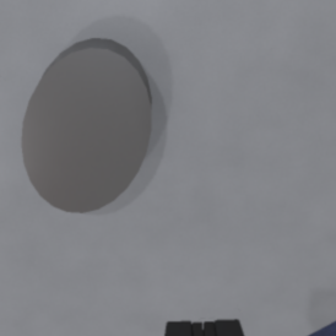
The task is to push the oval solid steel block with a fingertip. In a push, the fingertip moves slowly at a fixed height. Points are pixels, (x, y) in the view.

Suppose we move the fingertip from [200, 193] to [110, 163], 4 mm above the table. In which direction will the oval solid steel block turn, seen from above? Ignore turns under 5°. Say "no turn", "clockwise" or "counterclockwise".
clockwise
